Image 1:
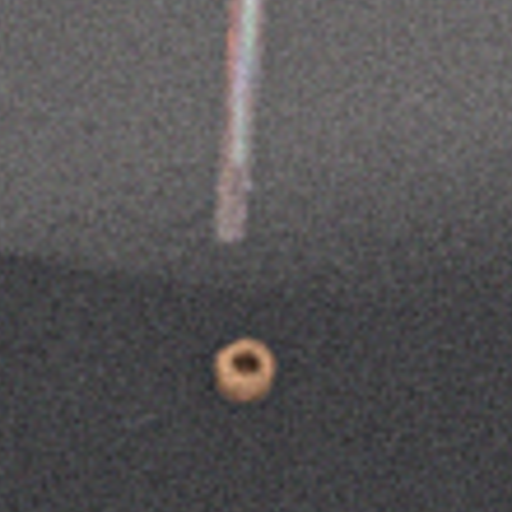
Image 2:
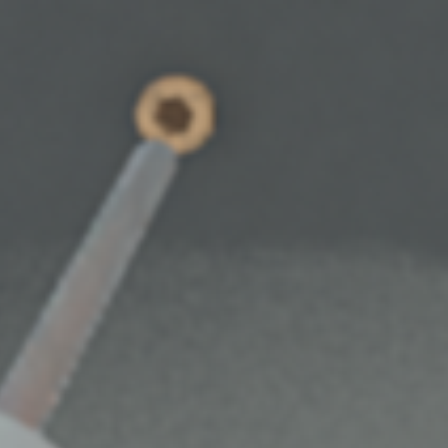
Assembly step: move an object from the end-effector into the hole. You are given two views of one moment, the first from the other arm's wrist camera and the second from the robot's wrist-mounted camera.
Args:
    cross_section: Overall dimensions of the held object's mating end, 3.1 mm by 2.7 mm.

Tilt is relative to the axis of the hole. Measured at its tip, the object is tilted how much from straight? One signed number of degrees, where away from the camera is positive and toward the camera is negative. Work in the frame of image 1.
-14°
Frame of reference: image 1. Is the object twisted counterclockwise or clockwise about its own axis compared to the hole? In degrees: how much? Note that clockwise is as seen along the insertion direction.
counterclockwise, 19°
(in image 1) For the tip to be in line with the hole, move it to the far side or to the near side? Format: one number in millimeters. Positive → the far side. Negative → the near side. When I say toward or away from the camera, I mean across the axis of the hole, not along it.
-1.7
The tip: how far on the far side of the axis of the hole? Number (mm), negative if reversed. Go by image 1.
1.7
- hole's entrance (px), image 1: (245, 362)
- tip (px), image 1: (229, 234)
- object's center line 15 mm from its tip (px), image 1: (239, 111)
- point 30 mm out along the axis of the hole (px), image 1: (254, 190)
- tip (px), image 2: (156, 157)
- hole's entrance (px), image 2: (173, 116)
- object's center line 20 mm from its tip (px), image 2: (101, 260)
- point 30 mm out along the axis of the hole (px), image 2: (98, 147)
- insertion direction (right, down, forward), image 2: [-0.04, -0.18, 0.98]
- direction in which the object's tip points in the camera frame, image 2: [-0.02, -0.41, 0.91]
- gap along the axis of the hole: 20.6 mm
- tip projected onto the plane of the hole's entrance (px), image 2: (202, 135)
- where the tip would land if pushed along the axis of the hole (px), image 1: (225, 348)
